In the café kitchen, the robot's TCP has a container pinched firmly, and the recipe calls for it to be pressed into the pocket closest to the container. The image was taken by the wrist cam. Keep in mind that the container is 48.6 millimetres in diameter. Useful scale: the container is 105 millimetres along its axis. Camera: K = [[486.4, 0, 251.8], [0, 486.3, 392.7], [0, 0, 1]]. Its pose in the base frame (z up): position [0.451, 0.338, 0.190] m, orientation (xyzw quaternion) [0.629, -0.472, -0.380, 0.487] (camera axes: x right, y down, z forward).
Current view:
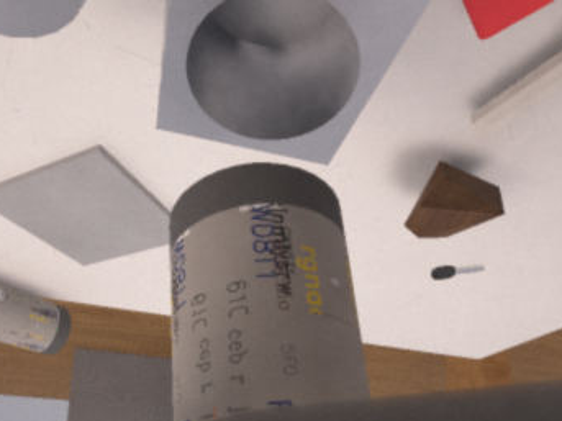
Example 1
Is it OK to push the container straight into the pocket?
No. Tilt the container's tail end 5 degrees left and 4 degrees away from the camera, pivoting on its leading end. Shift the container 4.6 mm right and 4.1 mm toward the camera. Then push it straight in.
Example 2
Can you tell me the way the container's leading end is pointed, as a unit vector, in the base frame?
[-0.10, 0.07, -0.99]
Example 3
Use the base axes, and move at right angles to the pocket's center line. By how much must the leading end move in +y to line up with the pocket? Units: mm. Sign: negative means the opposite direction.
-3.2
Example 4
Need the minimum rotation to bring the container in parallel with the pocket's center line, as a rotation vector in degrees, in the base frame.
[-4, -6, 0]
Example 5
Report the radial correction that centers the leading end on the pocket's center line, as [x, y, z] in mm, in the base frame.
[5.2, -3.2, 0.0]
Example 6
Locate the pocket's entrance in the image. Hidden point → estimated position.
(272, 76)
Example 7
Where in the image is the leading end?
(254, 221)
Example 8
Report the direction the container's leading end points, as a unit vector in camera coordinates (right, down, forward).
[-0.07, -0.95, 0.31]
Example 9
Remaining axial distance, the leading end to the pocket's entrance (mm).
46.4 mm
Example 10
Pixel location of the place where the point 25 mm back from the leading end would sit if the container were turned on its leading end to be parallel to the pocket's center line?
(253, 302)
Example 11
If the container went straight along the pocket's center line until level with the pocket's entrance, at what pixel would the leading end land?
(257, 88)
